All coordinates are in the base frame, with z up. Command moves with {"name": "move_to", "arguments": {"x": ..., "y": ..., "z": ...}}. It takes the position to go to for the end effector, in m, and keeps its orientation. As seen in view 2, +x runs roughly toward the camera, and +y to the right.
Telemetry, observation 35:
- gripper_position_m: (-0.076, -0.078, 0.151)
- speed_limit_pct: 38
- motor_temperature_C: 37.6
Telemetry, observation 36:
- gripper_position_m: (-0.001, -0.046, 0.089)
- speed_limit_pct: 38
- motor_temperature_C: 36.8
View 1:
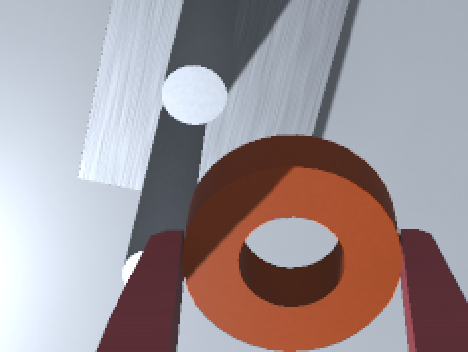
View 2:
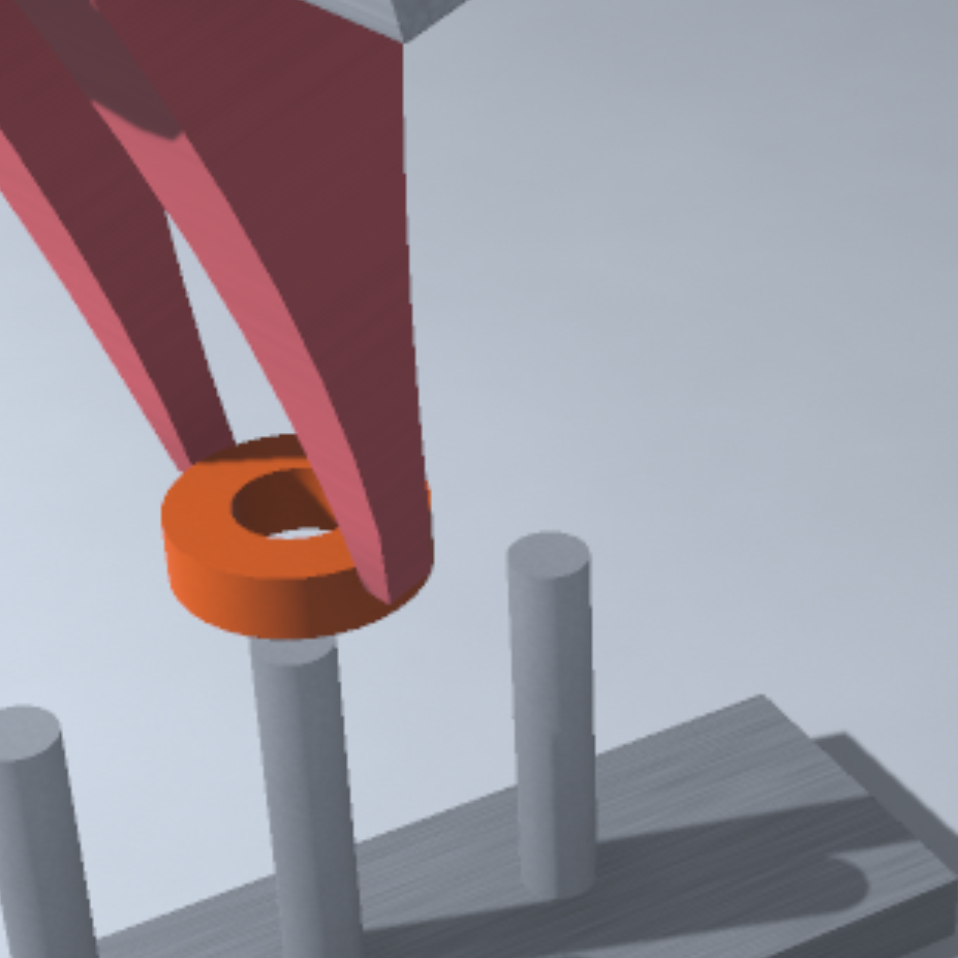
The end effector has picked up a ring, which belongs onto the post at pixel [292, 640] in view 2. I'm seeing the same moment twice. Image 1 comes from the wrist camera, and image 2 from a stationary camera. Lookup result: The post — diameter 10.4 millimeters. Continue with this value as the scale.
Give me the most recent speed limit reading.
38%
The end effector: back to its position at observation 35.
{"name": "move_to", "arguments": {"x": -0.076, "y": -0.078, "z": 0.151}}
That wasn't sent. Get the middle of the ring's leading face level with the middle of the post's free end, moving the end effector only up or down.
{"name": "move_to", "arguments": {"x": -0.001, "y": -0.046, "z": 0.067}}
